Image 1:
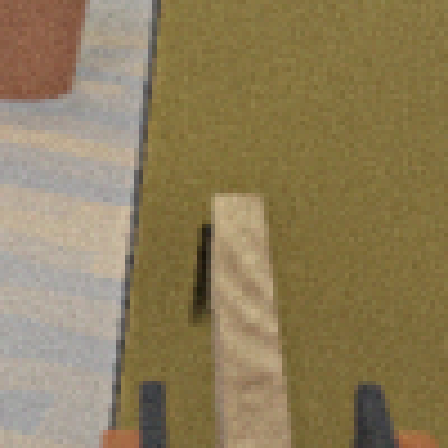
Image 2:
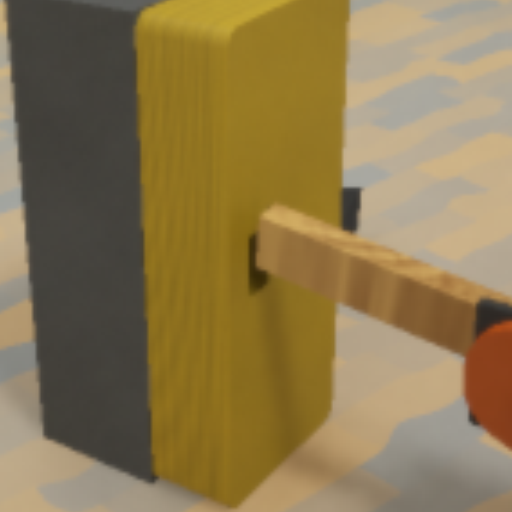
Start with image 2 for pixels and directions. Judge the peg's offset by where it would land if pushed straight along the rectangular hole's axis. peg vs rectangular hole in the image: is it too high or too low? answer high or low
high
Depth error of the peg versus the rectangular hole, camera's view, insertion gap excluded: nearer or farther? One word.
nearer
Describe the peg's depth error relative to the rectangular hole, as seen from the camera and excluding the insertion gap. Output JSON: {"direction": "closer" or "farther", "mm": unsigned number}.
{"direction": "closer", "mm": 2.2}
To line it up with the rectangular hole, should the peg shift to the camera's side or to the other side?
the other side
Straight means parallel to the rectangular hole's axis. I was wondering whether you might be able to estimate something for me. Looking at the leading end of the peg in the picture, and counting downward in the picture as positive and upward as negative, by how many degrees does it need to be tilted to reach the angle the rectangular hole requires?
+6.2°
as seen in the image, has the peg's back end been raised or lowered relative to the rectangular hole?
it's been lowered.
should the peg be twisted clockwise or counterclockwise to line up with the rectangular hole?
clockwise
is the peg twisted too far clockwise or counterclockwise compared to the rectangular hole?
counterclockwise
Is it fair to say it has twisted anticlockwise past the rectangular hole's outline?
Yes
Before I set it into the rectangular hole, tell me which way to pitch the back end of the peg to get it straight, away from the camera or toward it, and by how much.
Toward the camera by 4.2°
